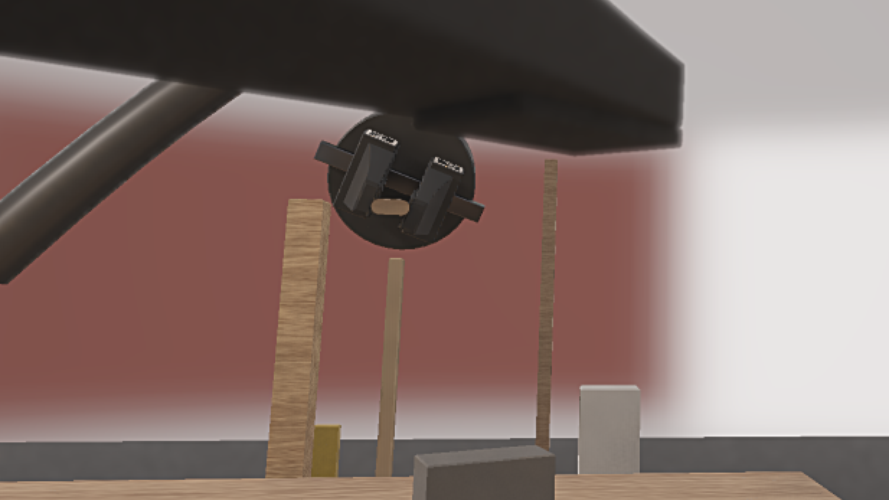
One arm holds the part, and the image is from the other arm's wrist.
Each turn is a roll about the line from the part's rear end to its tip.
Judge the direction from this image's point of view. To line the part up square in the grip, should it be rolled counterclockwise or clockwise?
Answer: clockwise

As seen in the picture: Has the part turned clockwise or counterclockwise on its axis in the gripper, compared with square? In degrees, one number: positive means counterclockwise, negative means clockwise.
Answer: 18.9
